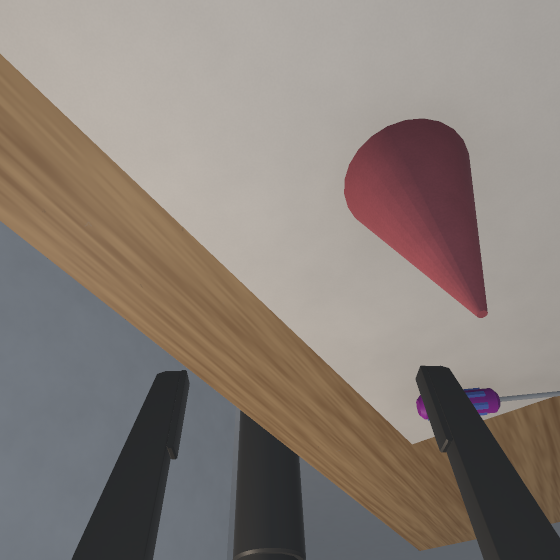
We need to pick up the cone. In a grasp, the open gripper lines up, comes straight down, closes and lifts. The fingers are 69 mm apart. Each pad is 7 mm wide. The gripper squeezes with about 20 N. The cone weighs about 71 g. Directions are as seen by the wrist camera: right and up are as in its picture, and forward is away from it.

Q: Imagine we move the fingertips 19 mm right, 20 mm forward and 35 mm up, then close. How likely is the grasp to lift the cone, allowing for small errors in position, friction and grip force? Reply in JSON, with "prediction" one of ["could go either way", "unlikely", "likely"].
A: {"prediction": "unlikely"}

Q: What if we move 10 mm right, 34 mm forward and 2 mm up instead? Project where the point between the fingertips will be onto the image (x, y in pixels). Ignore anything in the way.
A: (323, 347)

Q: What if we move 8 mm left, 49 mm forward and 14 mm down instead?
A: (278, 380)

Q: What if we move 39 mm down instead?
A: (303, 504)

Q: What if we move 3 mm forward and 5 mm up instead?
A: (303, 354)

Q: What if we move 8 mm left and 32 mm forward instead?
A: (276, 354)

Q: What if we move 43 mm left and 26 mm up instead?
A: (159, 288)

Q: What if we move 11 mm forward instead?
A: (301, 366)

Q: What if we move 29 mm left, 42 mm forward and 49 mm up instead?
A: (226, 229)
